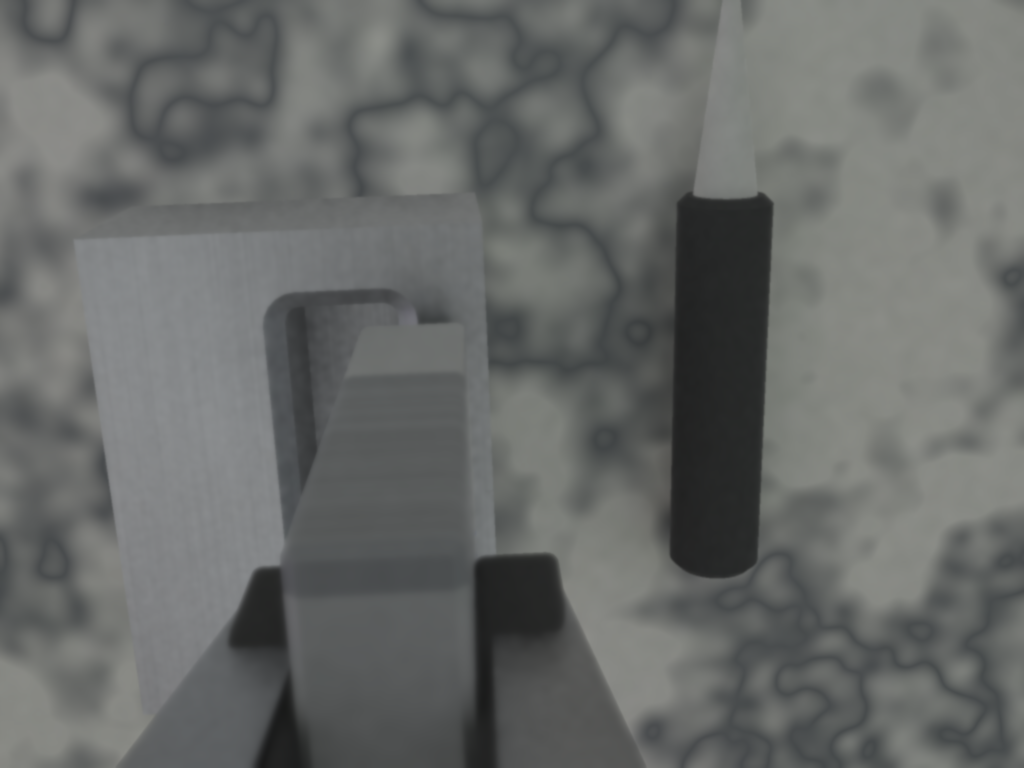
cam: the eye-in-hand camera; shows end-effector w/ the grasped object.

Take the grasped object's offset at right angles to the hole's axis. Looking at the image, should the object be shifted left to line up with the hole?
Yes
